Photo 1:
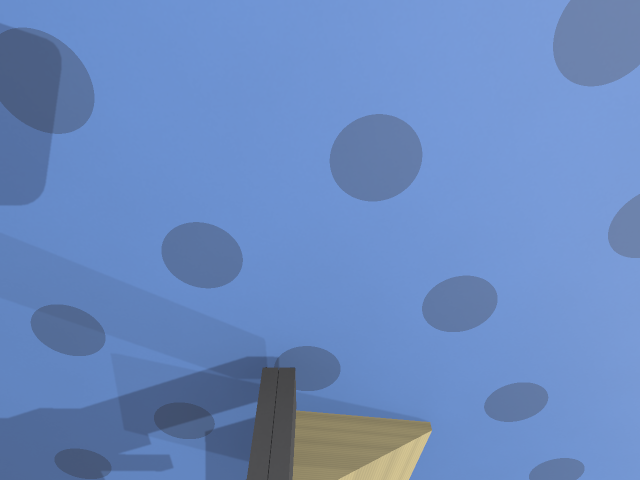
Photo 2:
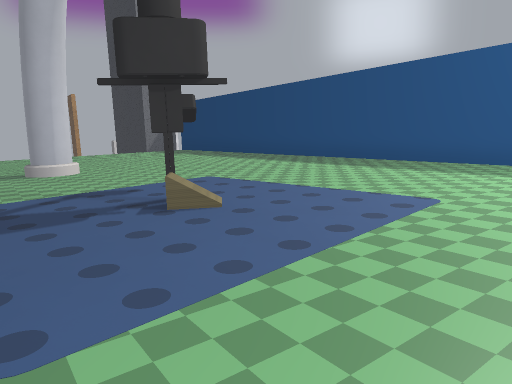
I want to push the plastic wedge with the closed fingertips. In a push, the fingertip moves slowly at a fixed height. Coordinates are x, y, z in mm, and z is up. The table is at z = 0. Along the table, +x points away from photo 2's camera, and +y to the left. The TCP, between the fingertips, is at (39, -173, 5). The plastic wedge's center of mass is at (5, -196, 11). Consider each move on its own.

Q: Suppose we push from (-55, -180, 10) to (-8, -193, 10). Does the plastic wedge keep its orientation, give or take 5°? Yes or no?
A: Yes

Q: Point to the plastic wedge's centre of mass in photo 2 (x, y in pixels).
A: (188, 194)

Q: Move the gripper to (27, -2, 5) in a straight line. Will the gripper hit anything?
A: No.
